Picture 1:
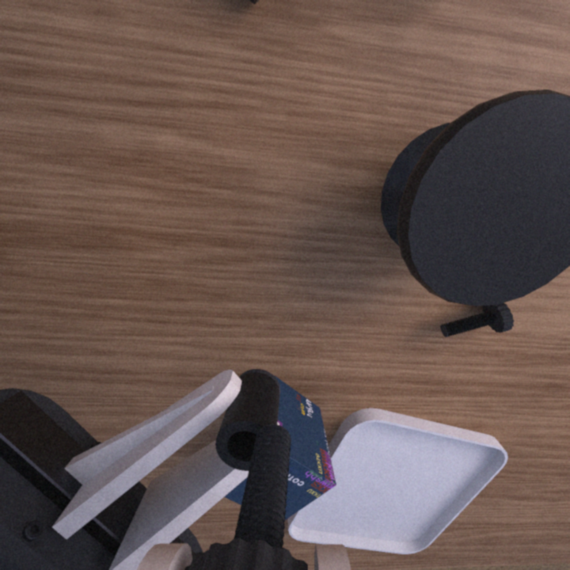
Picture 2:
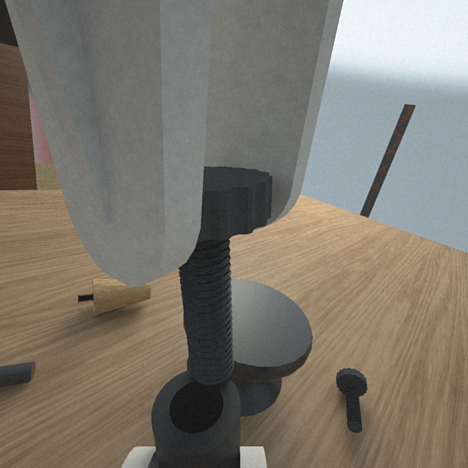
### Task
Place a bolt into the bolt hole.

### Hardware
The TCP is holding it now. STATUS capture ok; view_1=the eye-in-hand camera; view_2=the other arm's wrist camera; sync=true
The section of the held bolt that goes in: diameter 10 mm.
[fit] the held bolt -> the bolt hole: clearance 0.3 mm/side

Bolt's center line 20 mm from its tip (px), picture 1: [264, 503]
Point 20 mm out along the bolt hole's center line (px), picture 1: [231, 512]
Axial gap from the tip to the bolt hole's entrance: 0.000 m

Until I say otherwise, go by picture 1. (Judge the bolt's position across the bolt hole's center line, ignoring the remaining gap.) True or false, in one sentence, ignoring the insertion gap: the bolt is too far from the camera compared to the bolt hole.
False, it is not too far from the camera.

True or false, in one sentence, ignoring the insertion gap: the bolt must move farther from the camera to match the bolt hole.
True, it must move farther from the camera.
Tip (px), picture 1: [273, 437]
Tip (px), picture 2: [212, 366]
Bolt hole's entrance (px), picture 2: [196, 404]
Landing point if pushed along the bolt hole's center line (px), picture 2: [212, 367]

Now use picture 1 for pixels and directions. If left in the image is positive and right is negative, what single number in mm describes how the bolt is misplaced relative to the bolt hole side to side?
-8 mm

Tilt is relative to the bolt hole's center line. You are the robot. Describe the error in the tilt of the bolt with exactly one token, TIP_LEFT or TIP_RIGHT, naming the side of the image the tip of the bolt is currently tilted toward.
TIP_RIGHT
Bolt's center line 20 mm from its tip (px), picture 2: [206, 293]
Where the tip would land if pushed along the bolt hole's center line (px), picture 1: [274, 437]

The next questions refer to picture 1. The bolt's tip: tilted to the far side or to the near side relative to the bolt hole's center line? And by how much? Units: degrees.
1° to the near side
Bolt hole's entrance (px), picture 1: [245, 446]

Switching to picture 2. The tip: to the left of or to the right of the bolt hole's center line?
Right

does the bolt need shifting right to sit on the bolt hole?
no
